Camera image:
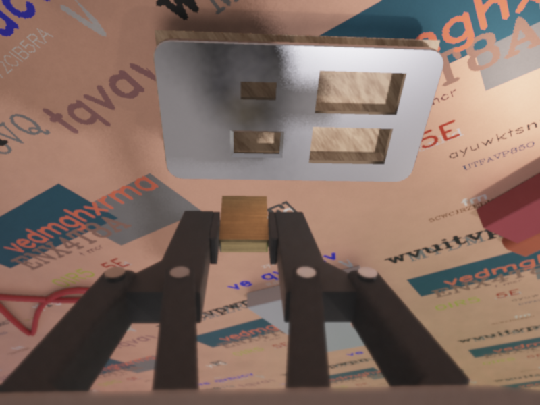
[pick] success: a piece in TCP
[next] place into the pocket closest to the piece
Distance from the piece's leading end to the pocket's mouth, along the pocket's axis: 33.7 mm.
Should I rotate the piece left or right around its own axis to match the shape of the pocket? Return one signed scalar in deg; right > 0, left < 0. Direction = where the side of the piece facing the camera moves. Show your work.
Across its leading end, its midline runs from (224, 200) to (264, 201)
Matched to the pocket, that would run from (224, 200) to (264, 201)
So it's rolled about 0°
=> 0
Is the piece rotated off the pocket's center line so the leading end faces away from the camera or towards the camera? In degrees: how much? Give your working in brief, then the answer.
Leading end at (244, 201)
20 mm back along its center line: (243, 243)
If it were straight, that would be at (244, 238)
The difference has a component of 5.2 px away from the camera
At about 2.3 px/mm, that's 5.2 / 2.3 = 2.3 mm
Its back end leans asin(2.3 / 20) = 7° that way, so its leading end points towards the camera
=> 7 deg towards
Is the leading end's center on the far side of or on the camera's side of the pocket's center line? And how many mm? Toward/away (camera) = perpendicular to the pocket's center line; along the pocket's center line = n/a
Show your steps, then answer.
Leading end at (244, 201), pocket at (256, 144)
Gap along the axis ≈ 33.7 mm
Pushed straight in, it lands at (244, 153)
Its miss has a component of 9.0 px away from the camera
Scale that way ≈ 2.08 px/mm
Offset = 9.0 / 2.08 = 4.3 mm
=> 4.3 mm to the far side
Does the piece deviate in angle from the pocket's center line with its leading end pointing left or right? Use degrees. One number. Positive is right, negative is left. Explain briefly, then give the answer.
Leading end at (244, 201)
20 mm back along its center line: (243, 243)
If it were straight, that would be at (244, 238)
The difference has a component of 0.3 px left
At about 3.09 px/mm, that's 0.3 / 3.09 = 0.1 mm
Its back end leans asin(0.1 / 20) = 0° that way
=> 0
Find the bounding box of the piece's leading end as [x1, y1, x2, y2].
[224, 195, 264, 206]
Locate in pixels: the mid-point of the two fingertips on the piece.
(244, 223)
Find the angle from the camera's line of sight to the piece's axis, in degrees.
43
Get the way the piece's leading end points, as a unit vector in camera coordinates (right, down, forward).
[-0.04, -0.69, 0.73]
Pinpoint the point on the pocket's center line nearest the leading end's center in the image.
(258, 191)
